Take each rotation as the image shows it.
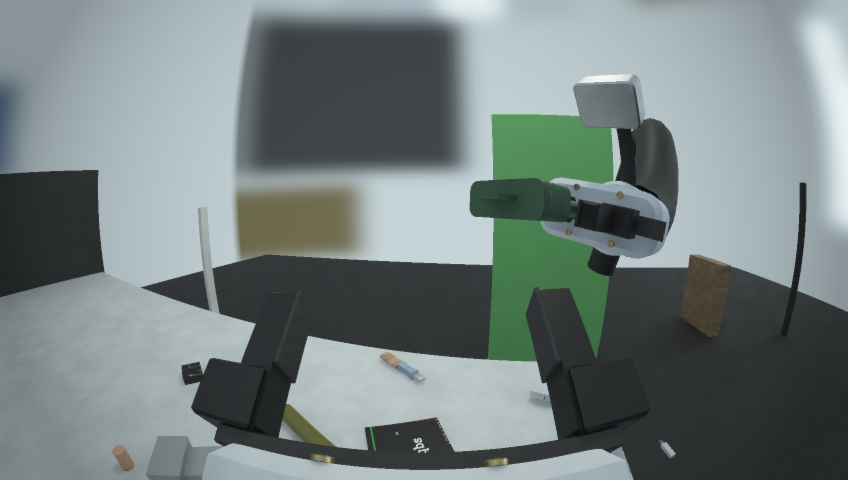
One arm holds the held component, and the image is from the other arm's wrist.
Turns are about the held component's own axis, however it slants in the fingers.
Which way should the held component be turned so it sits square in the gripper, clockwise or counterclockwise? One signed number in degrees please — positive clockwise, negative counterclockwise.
9
